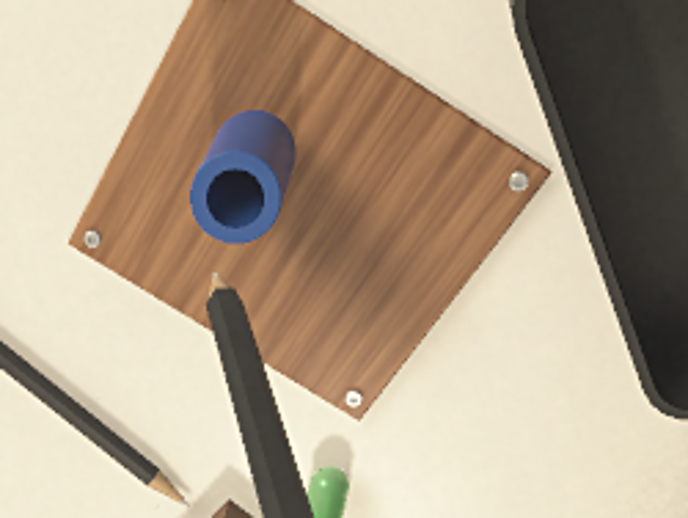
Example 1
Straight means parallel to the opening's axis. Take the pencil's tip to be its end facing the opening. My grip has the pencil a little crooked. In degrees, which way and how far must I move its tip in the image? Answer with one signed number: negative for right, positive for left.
-14°

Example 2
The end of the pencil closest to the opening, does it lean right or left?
It leans left.

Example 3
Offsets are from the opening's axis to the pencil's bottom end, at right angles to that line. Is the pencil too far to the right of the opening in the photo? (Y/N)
Y

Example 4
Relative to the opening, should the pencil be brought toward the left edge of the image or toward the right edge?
It should be brought toward the left edge.
